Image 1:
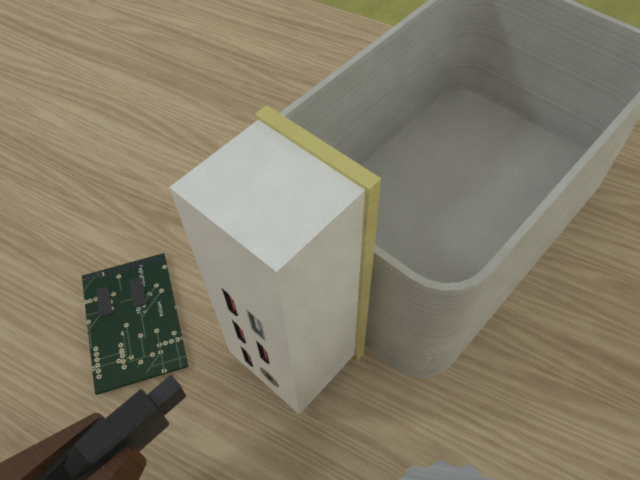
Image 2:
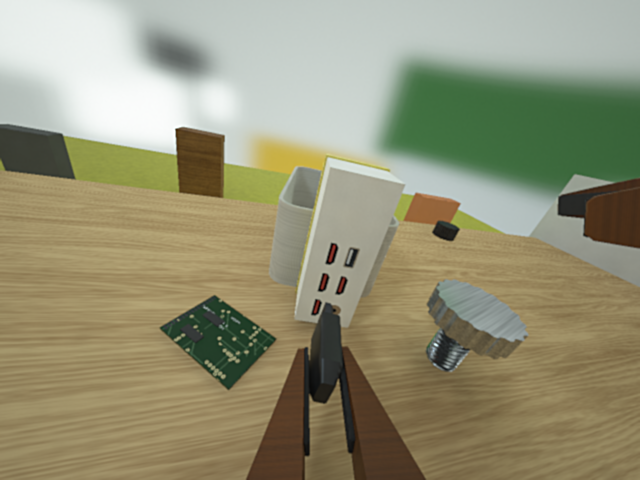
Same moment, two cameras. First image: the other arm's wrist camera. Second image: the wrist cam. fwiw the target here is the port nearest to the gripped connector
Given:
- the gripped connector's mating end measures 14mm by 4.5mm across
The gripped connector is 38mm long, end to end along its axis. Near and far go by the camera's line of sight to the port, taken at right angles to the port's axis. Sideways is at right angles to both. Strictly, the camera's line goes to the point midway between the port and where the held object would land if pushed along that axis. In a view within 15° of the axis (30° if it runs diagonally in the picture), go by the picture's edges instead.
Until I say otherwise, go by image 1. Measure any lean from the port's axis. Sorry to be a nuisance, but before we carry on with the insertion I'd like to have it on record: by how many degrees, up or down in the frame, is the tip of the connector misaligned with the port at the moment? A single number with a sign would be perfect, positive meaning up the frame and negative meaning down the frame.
-2.8°

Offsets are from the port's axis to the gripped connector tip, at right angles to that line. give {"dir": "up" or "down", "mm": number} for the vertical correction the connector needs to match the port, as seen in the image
{"dir": "down", "mm": 1}

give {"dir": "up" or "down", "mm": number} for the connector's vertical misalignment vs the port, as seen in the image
{"dir": "up", "mm": 1}

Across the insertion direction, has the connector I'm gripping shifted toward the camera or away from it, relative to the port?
It has shifted toward the camera.
